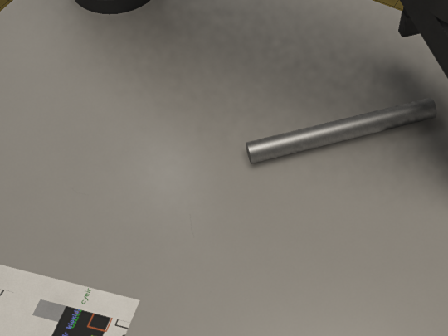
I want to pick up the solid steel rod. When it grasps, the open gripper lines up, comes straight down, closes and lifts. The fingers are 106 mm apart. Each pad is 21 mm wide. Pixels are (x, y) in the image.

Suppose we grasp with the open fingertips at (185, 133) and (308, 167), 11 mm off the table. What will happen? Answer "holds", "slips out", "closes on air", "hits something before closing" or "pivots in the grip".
slips out
